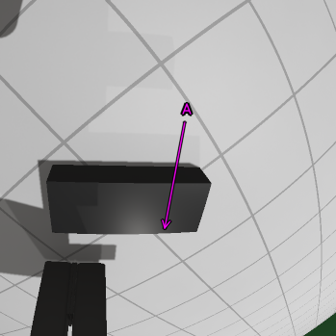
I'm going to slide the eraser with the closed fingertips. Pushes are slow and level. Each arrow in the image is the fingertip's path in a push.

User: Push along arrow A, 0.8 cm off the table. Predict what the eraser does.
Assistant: It slides, and turns clockwise by about 45° (seen from above).
